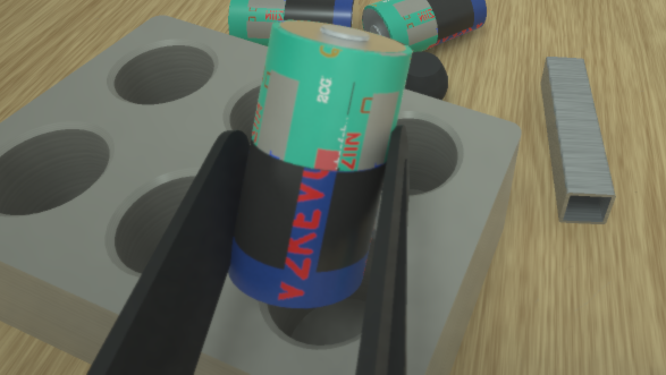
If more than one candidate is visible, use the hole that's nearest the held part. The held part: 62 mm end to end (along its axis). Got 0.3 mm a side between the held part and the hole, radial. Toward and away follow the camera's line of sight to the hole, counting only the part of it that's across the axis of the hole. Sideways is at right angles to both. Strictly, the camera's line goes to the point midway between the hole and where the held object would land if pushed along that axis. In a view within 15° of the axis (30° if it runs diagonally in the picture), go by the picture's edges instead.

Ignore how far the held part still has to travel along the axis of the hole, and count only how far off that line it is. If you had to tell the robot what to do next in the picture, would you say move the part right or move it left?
I'd say move it right.
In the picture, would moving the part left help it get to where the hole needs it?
No
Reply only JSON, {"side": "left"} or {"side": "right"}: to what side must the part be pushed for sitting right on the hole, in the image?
{"side": "right"}
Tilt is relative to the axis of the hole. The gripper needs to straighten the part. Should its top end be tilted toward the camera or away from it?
toward
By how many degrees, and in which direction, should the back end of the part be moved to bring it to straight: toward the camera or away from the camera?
26°, toward the camera
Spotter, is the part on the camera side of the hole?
Yes
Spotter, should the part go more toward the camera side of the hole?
No
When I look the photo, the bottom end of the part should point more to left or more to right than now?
right
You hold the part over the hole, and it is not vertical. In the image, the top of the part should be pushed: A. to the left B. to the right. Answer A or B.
A
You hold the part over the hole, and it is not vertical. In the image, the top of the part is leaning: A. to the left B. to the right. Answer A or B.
B
